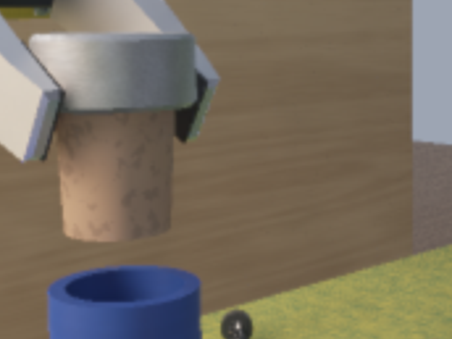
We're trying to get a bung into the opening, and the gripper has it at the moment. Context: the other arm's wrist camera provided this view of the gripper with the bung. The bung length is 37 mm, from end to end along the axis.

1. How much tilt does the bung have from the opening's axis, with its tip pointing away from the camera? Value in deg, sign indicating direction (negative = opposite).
0
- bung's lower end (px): (118, 229)
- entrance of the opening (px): (125, 284)
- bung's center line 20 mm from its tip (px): (115, 123)
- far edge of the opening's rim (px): (124, 269)
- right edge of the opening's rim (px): (184, 281)
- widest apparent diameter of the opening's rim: 120 px
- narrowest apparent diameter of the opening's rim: 33 px
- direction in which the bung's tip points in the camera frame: [0.01, 1.00, 0.10]
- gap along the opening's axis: 10.6 mm
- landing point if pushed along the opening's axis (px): (119, 283)
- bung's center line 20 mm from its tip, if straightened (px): (115, 123)
